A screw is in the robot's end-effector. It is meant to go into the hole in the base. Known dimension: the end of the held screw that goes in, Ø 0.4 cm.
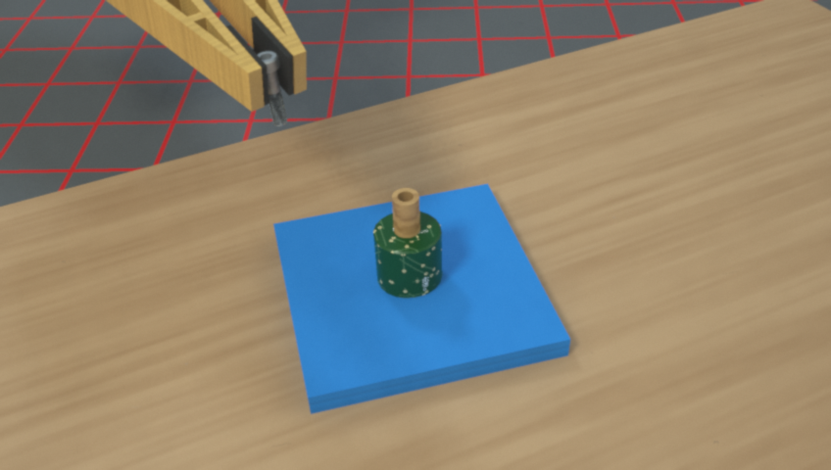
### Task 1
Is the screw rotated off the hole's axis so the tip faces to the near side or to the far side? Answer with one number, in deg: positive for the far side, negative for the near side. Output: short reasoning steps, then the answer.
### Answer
If it were straight, the screw would be seen about 57° from end-on
It's seen about 57° from end-on
Its upper end leans 57 - 57 = 0°
Answer: 0
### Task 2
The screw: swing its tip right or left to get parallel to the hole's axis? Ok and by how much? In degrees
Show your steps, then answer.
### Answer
Tip at [280, 122]
20 mm back along its center line: [266, 57]
If it were straight, that would be at [269, 57]
The difference has a component of 3.5 px left
At about 3.92 px/mm, that's 3.5 / 3.92 = 0.9 mm
Its upper end leans asin(0.9 / 20) = 3° that way, so its tip points right
Answer: 3° left
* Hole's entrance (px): [405, 196]
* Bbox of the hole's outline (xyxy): [397, 191, 413, 201]
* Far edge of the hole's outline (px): [404, 191]
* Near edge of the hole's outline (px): [406, 201]
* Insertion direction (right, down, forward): [0.04, 0.75, 0.66]
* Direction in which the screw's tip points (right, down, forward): [0.08, 0.74, 0.67]
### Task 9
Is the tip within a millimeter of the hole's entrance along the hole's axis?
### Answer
No
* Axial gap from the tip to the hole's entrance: 30.4 mm
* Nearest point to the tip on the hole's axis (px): [401, 110]
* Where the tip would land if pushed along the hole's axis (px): [294, 207]
